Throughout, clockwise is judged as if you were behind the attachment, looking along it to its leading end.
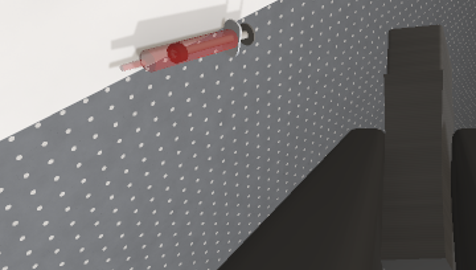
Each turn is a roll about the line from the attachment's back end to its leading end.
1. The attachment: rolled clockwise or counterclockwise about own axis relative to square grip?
Counterclockwise
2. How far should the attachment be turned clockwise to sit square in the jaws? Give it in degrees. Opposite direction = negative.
9.7
